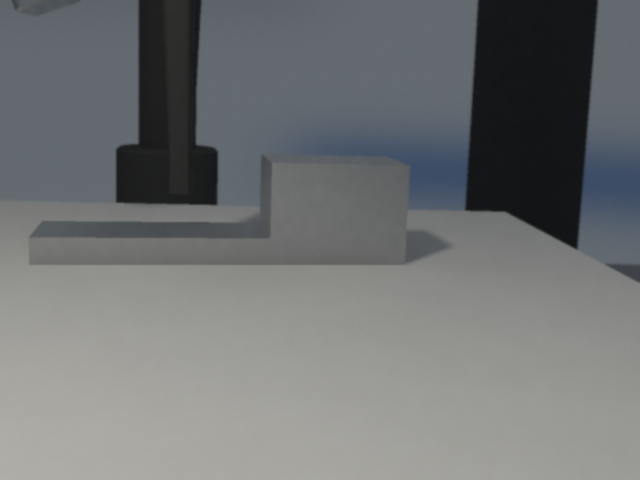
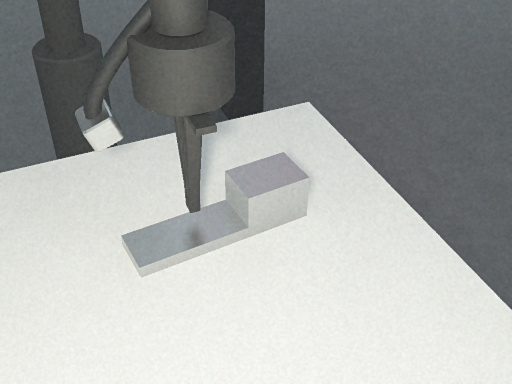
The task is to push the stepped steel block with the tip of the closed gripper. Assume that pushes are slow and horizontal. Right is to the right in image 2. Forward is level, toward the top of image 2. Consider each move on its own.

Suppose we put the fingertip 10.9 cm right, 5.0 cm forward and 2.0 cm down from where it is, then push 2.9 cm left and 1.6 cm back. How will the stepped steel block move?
It slides along with almost no turn.

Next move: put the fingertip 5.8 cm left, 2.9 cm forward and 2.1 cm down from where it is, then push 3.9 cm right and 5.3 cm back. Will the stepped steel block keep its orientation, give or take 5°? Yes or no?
No

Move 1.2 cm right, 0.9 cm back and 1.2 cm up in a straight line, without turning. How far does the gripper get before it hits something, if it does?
All the way
